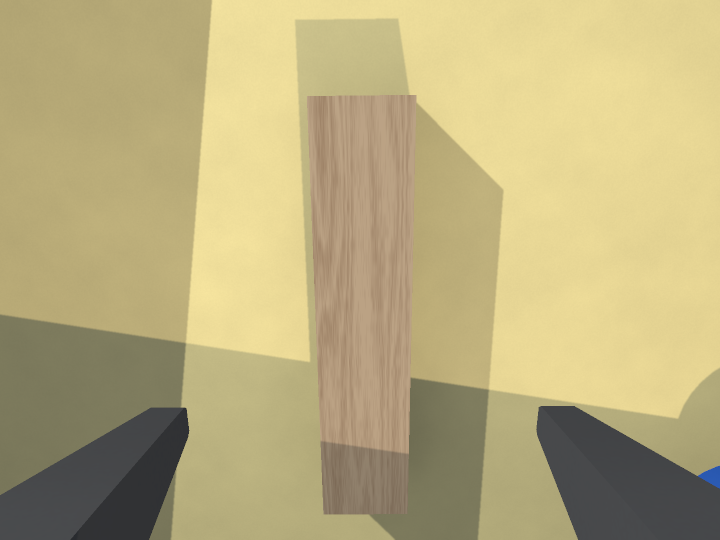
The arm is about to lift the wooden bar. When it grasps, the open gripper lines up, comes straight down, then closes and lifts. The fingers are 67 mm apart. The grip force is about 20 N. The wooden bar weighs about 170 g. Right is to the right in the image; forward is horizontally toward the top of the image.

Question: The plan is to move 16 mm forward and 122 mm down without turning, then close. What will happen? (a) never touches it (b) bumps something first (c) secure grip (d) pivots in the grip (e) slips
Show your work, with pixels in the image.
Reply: Open fingertips: [278, 211] and [444, 210]
Their height above the table: 42 mm
Way in: clear.
Between the pads: nothing. They close 11 mm short of it.
Answer: a

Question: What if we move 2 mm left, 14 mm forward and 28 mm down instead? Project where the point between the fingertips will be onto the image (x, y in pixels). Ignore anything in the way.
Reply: [352, 297]

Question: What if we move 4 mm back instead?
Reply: [362, 438]

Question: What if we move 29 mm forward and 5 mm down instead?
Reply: [362, 265]

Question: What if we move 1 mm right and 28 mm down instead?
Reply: [367, 352]

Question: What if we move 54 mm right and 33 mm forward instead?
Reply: [679, 254]

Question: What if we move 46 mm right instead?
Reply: [600, 419]

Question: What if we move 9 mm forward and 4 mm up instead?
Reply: [362, 389]
